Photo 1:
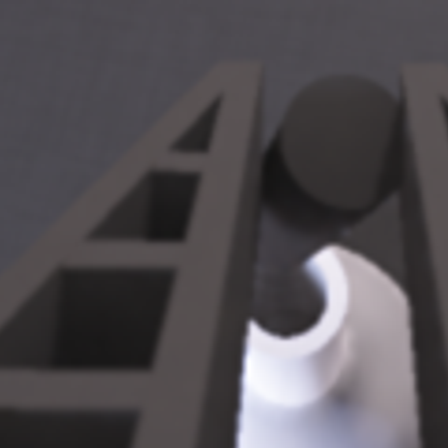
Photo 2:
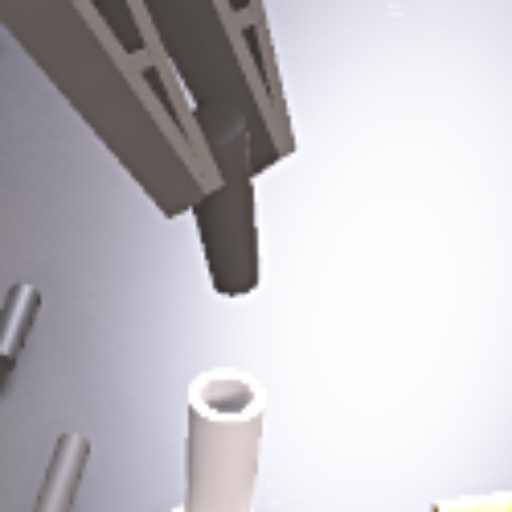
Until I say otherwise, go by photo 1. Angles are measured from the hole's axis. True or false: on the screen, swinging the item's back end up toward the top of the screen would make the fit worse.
False

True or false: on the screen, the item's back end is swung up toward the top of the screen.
False

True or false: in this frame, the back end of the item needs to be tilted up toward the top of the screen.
True

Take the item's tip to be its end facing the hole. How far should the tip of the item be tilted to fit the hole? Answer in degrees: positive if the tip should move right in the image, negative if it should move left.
+12°
